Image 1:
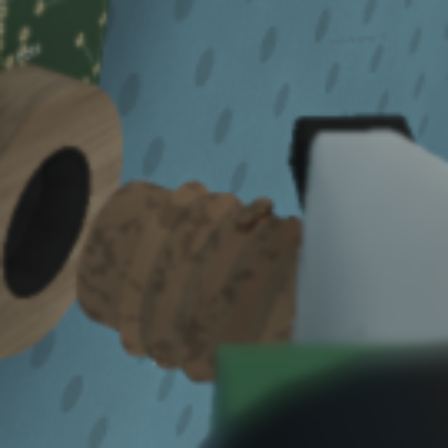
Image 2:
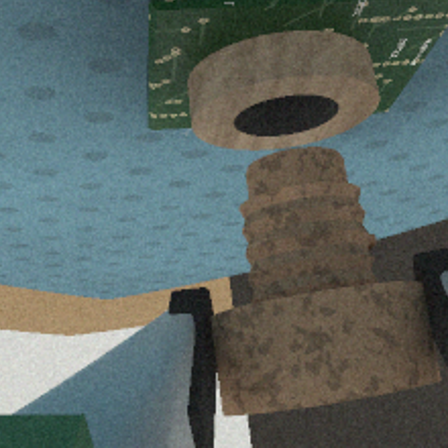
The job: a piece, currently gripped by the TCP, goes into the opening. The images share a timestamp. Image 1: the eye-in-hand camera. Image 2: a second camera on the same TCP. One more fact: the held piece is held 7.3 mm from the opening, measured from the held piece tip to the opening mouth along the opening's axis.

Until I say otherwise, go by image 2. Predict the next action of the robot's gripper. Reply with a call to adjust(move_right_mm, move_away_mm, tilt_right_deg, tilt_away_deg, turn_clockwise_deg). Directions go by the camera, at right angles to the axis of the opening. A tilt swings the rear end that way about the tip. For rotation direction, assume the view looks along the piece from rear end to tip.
adjust(0.0, 0.0, 0, 0, 0)

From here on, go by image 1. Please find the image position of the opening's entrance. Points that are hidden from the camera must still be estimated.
[48, 222]

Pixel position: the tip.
[113, 248]

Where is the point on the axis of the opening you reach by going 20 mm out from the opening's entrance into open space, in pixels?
[235, 296]

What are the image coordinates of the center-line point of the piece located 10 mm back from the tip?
[208, 285]

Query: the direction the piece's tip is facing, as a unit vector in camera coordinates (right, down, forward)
[-0.82, -0.32, 0.47]

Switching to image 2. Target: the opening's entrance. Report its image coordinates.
[286, 116]

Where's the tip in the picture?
[294, 163]

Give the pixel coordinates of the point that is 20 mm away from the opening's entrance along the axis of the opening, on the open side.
[308, 249]

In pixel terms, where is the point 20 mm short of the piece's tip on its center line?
[316, 300]

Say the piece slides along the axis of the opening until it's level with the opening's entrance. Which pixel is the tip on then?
[286, 116]

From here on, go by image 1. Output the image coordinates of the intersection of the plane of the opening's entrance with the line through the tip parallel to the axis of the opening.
[48, 222]

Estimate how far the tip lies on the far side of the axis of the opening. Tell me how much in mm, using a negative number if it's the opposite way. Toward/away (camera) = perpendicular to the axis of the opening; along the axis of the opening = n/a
0.0
